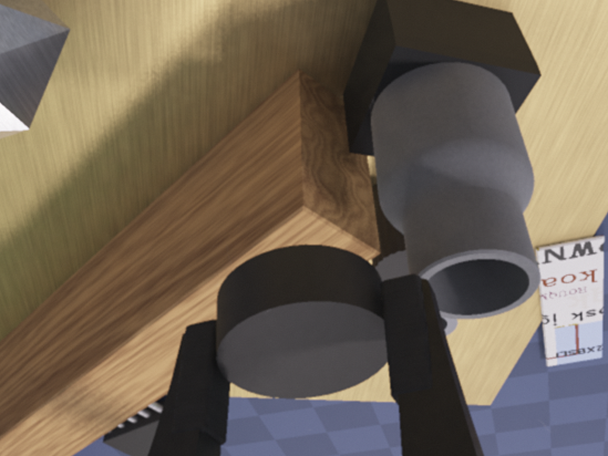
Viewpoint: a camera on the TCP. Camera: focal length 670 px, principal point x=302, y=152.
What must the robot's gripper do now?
Tilt the grasped workpiece's rear end 6° left and 3° away from the camera, pivoting on its leading end. Move the grasped workpiece 31.9 mm right and 11.3 mm away from the camera. Then guide it straight on.
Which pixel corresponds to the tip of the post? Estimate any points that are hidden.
x=475, y=288
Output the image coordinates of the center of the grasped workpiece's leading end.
x=300, y=297
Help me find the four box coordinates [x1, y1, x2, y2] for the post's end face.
[414, 253, 538, 319]
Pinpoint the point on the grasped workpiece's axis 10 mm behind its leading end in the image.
x=305, y=347
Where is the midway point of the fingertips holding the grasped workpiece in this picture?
x=303, y=309
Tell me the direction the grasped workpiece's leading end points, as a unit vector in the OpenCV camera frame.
[-0.09, -0.67, 0.74]
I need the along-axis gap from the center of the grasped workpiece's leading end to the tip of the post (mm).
5.6
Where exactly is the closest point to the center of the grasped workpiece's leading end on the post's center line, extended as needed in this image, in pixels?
x=481, y=315
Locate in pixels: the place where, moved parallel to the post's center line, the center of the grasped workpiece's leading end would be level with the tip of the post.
x=300, y=270
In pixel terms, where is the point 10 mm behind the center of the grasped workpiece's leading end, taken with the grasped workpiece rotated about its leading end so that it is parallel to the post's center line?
x=300, y=349
